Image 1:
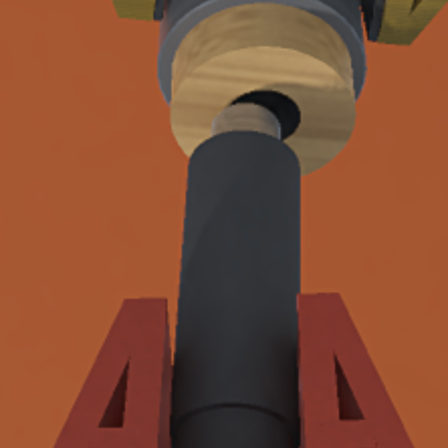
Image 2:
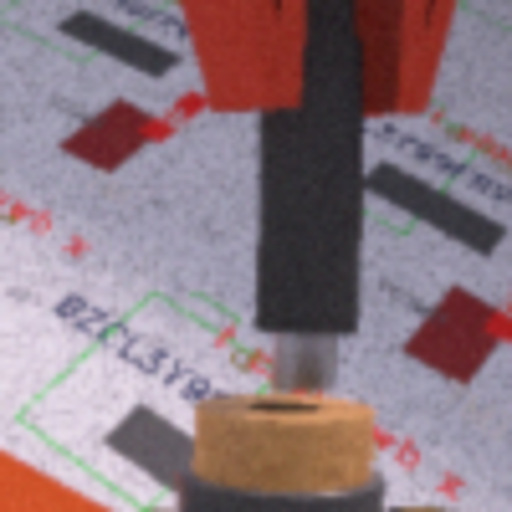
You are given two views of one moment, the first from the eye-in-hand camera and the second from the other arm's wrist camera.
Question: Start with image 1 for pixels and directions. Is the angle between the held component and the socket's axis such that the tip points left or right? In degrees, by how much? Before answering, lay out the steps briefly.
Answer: Tip at (245, 126)
30 mm back along its center line: (235, 400)
If it were straight, that would be at (248, 390)
The difference has a component of 13.5 px left
At about 12.77 px/mm, that's 13.5 / 12.77 = 1.1 mm
Its back end leans asin(1.1 / 30) = 2° that way, so its tip points right
=> 2° right

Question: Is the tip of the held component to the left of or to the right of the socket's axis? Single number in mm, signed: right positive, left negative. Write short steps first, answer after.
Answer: Tip at (245, 126), socket at (263, 117)
Gap along the axis ≈ 1.8 mm
Pushed straight in, it lands at (245, 114)
Its miss has a component of 17.5 px left
Scale that way ≈ 10.56 px/mm
Offset = 17.5 / 10.56 = 1.7 mm
=> -1.7

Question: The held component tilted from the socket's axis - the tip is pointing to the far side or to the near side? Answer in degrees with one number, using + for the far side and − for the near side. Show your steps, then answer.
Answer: If it were straight, the held component would be seen about 43° from end-on
It's seen about 46° from end-on
Its back end leans 46 - 43 = 3° to the far side, so its tip points to the near side
=> -3
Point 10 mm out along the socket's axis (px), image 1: (265, 193)
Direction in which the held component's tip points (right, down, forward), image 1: [0.01, -0.67, 0.74]
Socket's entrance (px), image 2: (285, 407)
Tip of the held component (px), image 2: (303, 389)
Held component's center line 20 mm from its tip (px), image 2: (311, 181)
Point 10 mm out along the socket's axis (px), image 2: (288, 303)
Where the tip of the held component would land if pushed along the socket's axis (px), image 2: (303, 407)

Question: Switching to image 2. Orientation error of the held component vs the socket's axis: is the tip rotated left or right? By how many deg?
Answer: 1° left
